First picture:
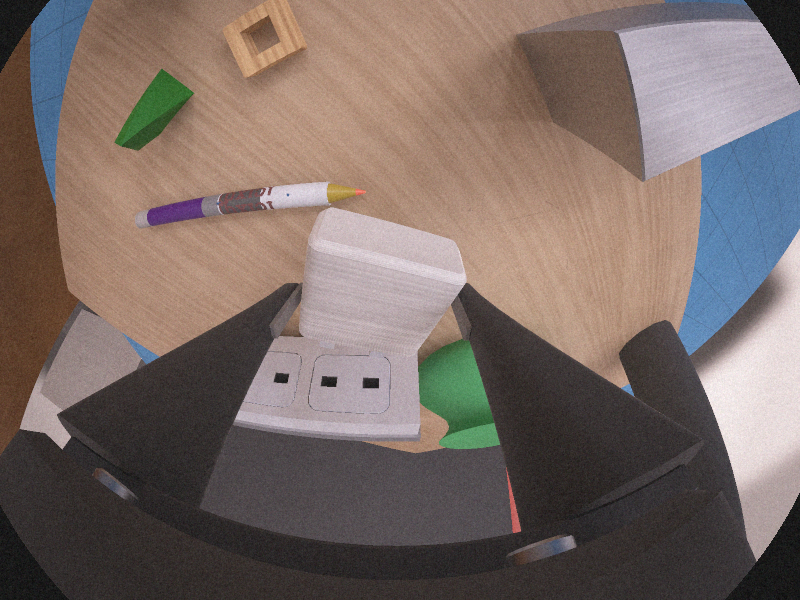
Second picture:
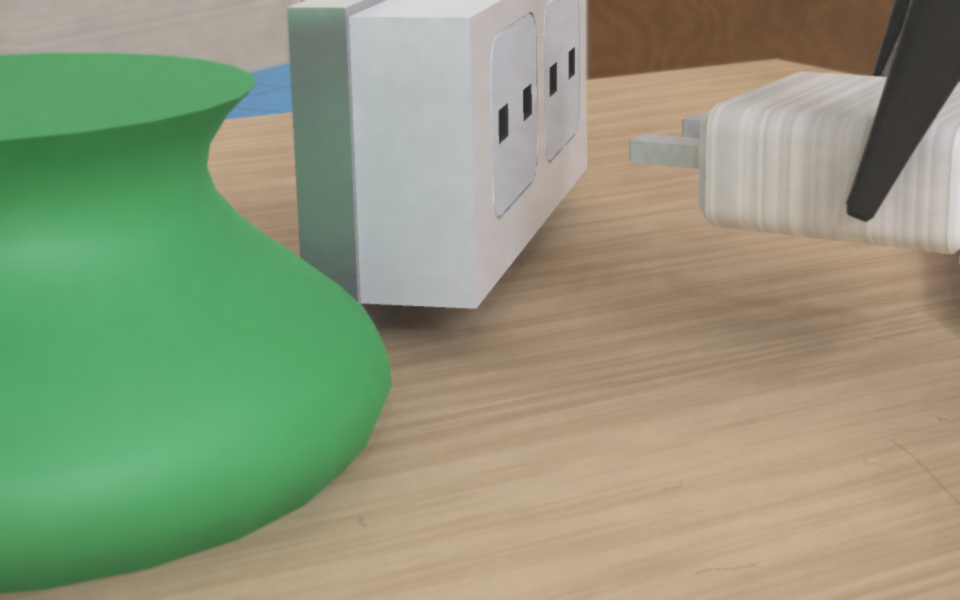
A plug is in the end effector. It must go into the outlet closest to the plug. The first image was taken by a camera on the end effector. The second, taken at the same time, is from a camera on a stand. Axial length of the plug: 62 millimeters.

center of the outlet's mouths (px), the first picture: (349,382)
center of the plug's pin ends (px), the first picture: (351,349)
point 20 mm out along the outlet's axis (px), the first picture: (343,364)
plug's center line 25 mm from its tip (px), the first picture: (364,316)
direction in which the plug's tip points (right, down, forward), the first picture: [-0.31, 0.66, 0.68]
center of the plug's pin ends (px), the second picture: (662,136)
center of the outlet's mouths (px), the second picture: (515,112)
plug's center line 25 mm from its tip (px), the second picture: (792,148)
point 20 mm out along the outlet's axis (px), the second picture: (621,114)
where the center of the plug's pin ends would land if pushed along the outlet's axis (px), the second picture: (511,133)
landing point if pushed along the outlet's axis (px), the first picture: (358,377)
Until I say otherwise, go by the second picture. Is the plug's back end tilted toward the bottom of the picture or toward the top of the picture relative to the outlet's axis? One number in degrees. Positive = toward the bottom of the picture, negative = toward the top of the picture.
3
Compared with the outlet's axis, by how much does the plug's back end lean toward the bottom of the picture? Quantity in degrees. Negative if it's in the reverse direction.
3
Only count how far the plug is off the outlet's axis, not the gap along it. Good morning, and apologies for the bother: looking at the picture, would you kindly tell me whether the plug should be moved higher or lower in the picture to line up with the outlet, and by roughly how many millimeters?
Higher, by 3.9 mm
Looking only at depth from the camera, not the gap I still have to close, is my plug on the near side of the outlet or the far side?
It's on the near side.
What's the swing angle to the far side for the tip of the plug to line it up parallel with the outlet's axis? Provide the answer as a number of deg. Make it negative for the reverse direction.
-18
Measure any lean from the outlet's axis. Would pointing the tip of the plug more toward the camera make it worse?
No
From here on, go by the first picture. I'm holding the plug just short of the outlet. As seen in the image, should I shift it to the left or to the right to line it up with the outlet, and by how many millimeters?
To the left, 5.3 mm
